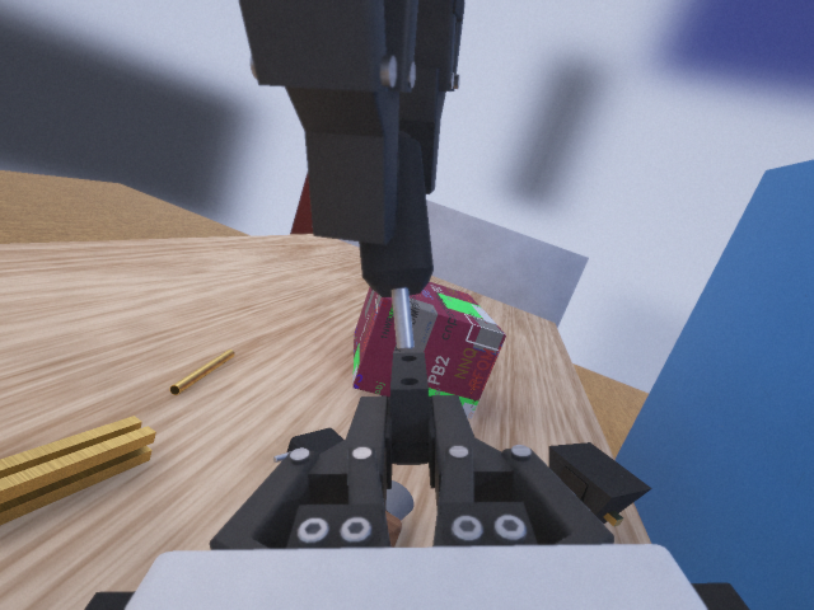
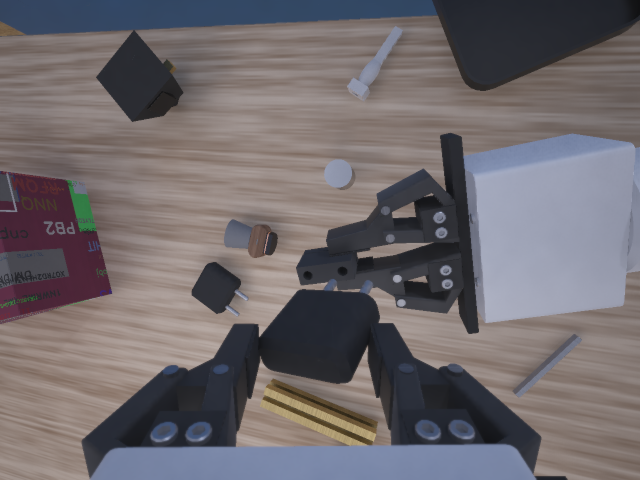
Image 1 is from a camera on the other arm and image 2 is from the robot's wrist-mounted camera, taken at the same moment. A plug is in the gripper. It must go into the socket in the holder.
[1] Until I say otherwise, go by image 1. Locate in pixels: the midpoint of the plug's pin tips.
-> (406, 348)
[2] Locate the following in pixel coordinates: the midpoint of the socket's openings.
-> (409, 369)
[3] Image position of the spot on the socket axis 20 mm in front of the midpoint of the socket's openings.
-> (408, 307)
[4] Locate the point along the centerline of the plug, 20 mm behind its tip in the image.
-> (398, 276)
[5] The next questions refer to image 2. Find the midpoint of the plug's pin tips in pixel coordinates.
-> (351, 282)
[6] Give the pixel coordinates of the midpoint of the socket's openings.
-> (325, 273)
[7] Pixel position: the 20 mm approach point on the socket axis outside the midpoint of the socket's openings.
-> (318, 292)
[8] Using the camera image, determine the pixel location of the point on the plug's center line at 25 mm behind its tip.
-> (329, 315)
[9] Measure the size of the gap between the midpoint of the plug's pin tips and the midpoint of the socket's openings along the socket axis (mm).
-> 12.2
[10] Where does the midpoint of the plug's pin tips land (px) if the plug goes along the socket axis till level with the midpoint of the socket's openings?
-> (353, 271)
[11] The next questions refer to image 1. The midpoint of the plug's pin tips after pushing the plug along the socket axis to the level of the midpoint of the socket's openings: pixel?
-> (406, 389)
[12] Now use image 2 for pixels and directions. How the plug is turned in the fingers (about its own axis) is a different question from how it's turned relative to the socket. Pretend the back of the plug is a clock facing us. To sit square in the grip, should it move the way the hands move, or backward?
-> It should move the way the hands move, 18°.
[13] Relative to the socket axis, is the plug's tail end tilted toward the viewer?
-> no
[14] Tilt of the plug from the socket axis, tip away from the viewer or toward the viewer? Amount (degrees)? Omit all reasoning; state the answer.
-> 12° toward
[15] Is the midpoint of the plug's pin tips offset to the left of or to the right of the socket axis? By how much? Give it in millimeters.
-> 13.9 mm right
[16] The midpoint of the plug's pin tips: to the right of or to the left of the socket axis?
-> right
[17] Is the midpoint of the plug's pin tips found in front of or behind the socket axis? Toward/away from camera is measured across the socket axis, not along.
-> in front
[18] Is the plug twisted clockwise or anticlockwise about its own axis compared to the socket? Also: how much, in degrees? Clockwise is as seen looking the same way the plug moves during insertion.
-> 1° anticlockwise
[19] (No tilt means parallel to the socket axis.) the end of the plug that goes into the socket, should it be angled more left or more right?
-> left
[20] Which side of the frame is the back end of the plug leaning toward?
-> Left
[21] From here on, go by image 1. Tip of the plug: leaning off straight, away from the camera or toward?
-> Toward
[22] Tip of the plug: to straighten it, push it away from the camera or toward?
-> Away
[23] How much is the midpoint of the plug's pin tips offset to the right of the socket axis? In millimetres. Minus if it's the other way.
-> -0.8
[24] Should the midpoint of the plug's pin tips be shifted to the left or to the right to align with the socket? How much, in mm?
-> 0.8 mm right
